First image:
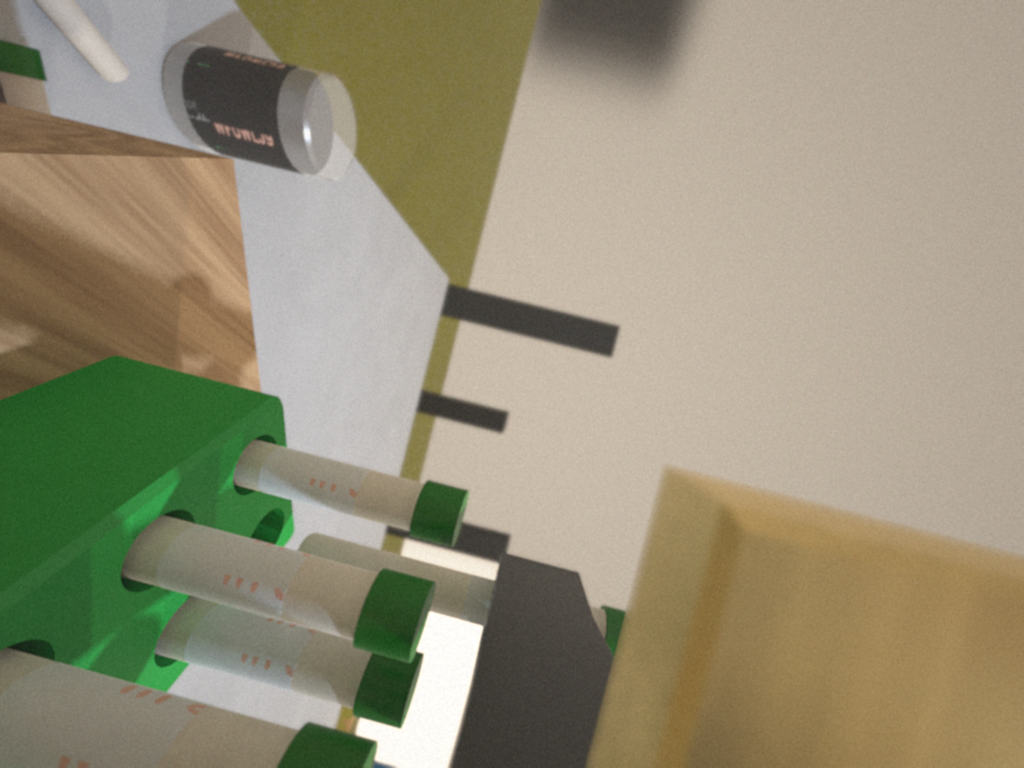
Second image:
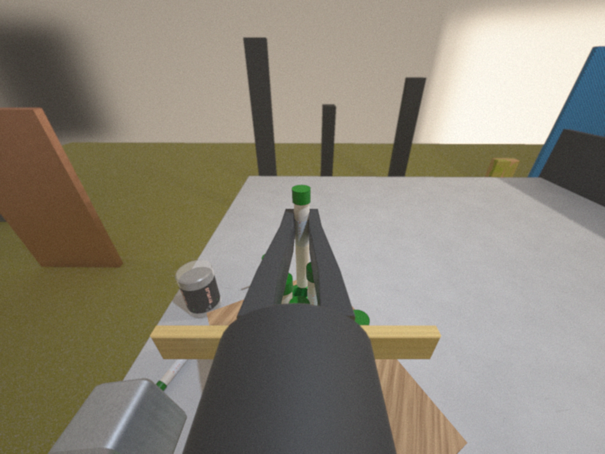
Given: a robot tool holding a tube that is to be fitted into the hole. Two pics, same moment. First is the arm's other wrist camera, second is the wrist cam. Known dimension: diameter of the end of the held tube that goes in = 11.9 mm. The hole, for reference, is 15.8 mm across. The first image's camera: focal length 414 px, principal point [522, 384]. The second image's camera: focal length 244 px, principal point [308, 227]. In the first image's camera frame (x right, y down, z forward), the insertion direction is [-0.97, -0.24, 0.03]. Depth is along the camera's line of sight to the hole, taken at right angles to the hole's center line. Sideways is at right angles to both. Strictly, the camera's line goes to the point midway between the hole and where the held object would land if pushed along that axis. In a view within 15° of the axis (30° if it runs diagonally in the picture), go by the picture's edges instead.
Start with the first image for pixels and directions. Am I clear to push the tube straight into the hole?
No. Shift the tube 2 mm toward the top of the picture. Then slide it straight in.
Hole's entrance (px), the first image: [266, 535]
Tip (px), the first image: [304, 552]
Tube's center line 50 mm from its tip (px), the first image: [472, 598]
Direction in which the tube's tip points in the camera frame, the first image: [-0.97, -0.25, 0.03]
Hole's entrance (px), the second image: [301, 292]
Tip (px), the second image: [302, 283]
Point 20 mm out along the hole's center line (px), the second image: [300, 277]
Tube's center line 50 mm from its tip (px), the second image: [302, 241]
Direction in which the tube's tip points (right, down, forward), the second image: [0.00, 0.84, 0.54]
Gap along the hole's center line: 12 mm
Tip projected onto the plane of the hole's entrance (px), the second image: [302, 292]
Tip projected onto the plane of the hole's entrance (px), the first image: [265, 542]
